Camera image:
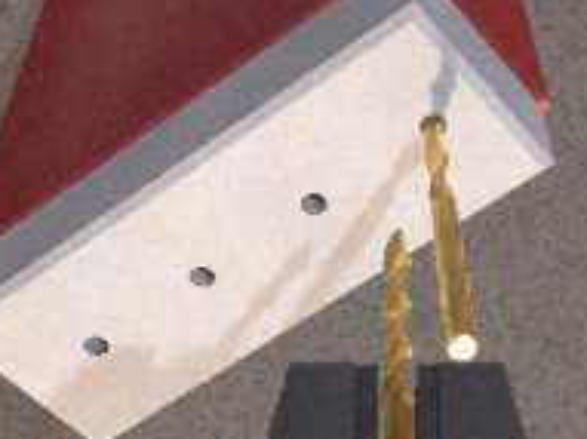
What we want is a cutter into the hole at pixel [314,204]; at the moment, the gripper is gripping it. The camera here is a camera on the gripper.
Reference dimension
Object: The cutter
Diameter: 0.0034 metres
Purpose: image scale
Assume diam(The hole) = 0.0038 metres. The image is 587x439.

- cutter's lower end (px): (397, 240)
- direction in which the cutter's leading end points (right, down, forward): [-0.01, -0.44, 0.90]
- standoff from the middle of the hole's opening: 23.4 mm
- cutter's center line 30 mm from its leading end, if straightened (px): (412, 427)
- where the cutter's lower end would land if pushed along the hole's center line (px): (388, 131)
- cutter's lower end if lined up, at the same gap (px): (313, 318)

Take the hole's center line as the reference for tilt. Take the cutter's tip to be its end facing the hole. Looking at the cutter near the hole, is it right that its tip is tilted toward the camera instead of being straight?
No

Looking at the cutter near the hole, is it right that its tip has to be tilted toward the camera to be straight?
Yes

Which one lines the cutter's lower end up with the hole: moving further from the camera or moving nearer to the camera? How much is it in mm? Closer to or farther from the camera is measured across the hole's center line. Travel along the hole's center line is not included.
further, 11.7 mm

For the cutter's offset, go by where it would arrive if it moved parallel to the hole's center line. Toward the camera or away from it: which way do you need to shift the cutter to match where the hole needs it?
Away

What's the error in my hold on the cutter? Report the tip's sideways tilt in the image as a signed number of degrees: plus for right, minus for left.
3°

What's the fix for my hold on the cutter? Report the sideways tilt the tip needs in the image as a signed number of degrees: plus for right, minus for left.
-3°
